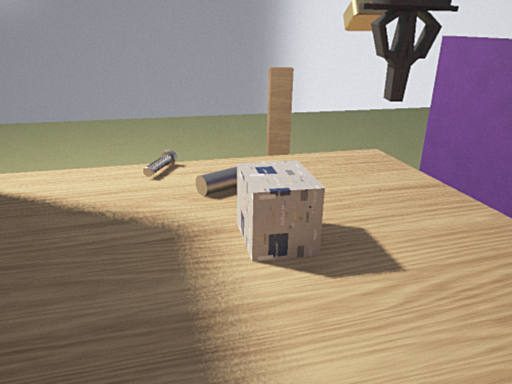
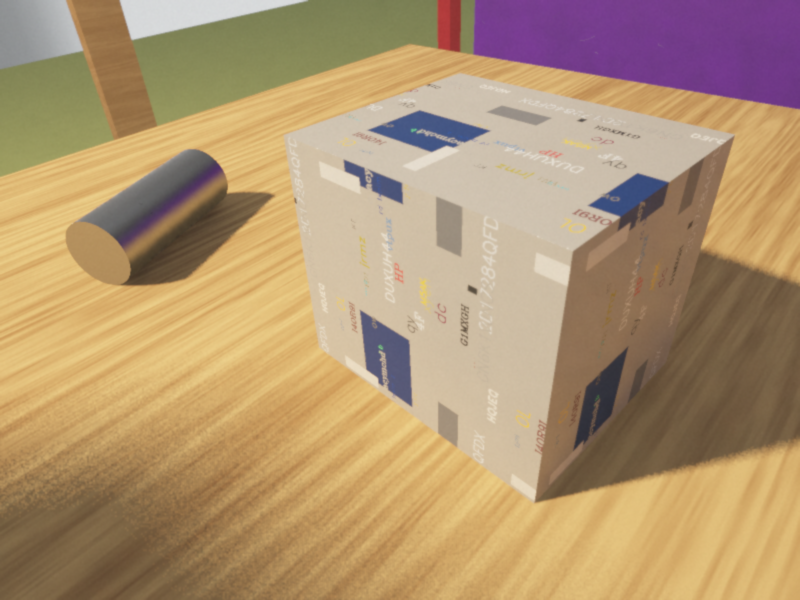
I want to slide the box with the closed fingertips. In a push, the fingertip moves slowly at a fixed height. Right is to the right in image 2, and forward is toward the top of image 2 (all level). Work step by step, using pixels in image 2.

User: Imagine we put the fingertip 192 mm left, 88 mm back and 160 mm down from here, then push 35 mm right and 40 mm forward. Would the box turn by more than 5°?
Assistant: Center of mass: (492, 259)
Path: (275, 357) to (385, 284)
Looking along the push, its line passes 34 mm left of the center of mass.
Pushing on the left turns it clockwise.
Answer: Yes.
